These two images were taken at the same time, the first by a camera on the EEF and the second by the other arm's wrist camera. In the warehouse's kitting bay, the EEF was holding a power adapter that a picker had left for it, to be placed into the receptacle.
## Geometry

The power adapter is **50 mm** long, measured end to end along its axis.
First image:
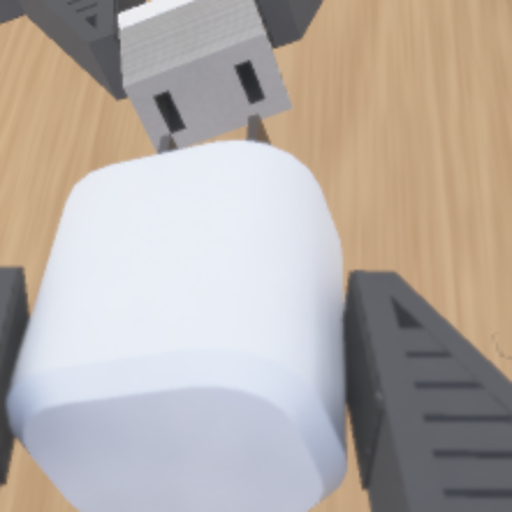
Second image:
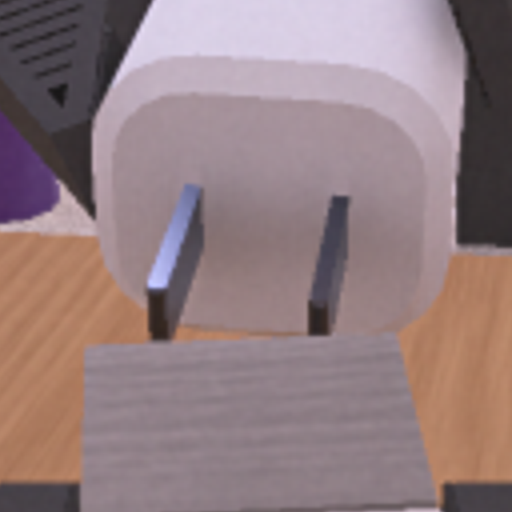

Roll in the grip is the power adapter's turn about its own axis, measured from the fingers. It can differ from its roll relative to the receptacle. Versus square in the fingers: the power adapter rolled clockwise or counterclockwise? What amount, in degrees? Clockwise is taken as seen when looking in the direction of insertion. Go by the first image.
counterclockwise, 21°
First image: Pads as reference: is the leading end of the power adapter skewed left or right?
right
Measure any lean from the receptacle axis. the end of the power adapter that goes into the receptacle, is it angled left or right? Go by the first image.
right
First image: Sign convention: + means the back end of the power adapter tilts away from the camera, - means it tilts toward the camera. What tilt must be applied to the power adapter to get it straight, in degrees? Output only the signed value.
-2
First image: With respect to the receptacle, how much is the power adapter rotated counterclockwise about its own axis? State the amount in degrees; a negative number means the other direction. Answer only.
0
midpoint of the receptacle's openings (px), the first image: (209, 97)
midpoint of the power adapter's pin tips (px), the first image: (217, 140)
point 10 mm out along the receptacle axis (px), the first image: (217, 135)
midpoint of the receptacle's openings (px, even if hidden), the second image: (242, 416)
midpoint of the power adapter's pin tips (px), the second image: (236, 330)
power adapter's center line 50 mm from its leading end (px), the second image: (312, 55)
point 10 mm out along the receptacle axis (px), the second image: (234, 336)
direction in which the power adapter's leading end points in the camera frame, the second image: [-0.14, 0.56, -0.82]
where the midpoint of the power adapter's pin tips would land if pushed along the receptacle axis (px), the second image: (245, 417)
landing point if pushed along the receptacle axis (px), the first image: (208, 98)
